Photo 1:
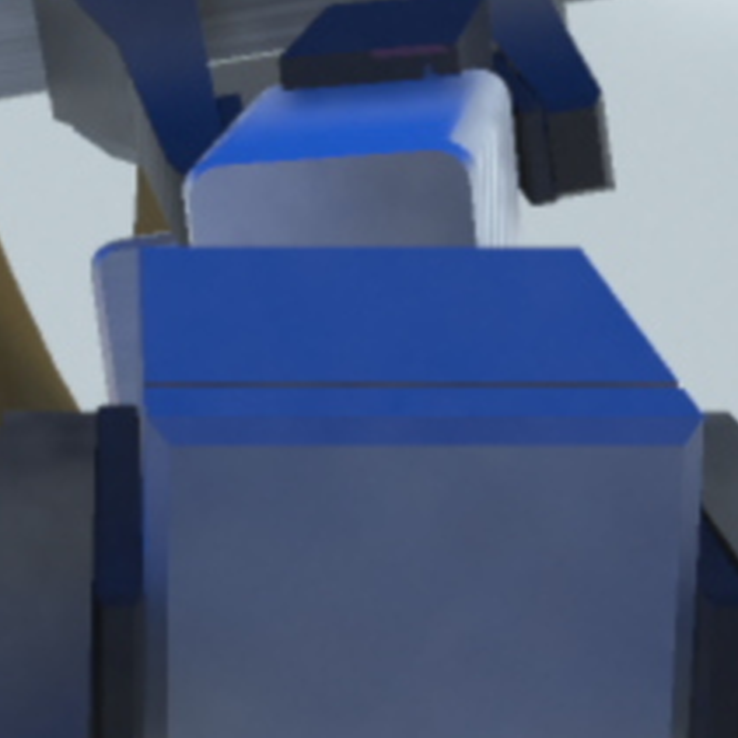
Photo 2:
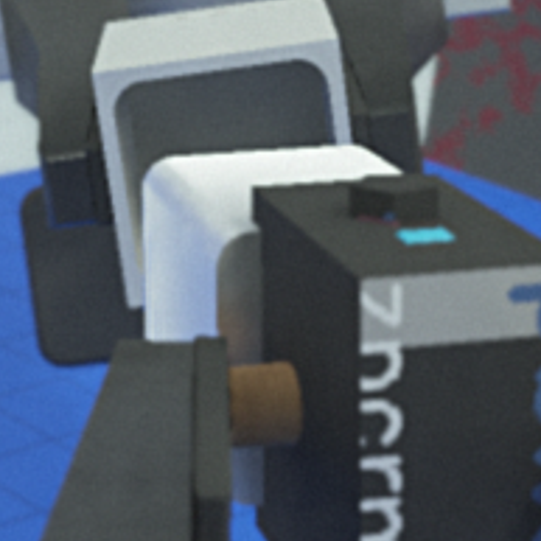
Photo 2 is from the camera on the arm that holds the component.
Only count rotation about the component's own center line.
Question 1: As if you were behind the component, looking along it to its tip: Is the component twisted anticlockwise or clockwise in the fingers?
Anticlockwise

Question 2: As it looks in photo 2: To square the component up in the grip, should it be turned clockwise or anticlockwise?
Clockwise

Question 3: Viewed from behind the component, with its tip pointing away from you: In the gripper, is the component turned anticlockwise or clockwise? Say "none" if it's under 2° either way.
Anticlockwise
